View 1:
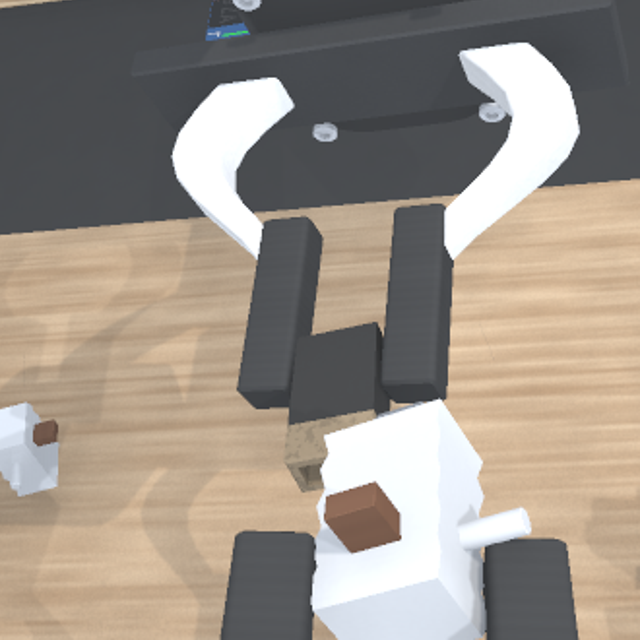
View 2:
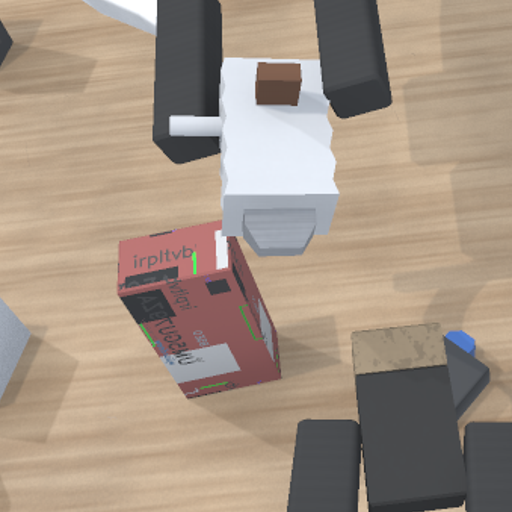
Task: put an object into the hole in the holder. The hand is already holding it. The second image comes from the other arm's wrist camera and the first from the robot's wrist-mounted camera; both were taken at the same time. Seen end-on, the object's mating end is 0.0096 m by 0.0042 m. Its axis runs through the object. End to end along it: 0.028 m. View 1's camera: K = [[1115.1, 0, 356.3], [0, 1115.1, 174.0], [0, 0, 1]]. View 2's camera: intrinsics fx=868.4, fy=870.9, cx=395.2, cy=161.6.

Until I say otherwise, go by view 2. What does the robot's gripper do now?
Swing the object's back end 2.7 degrees farther from the camera, pivoting on its tip. Twist it 9.4 degrees clockwise, as seen from its back end. Shift the object 14.7 mm right and 16.9 mm farther from the camera. Then slide it straight in.
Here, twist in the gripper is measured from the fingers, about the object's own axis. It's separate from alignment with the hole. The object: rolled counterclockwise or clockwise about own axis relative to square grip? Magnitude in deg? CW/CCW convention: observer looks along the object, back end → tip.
counterclockwise, 26.9 degrees
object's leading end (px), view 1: [404, 414]
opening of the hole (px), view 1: [336, 471]
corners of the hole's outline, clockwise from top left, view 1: [297, 467], [364, 455], [374, 474], [308, 486]
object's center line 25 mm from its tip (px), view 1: [399, 594]
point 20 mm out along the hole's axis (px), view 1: [327, 603]
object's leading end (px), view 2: [281, 251]
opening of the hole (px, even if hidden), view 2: [395, 336]
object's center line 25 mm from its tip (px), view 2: [271, 99]
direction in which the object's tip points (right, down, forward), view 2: [0.12, 0.85, -0.51]
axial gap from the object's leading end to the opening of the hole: 6.8 mm
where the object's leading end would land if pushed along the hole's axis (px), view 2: [283, 298]
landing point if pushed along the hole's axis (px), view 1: [405, 372]
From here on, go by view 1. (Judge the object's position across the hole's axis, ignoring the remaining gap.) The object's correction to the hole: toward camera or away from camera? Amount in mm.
Away from camera, 20.7 mm.
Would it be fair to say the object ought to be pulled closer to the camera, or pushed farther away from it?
pushed
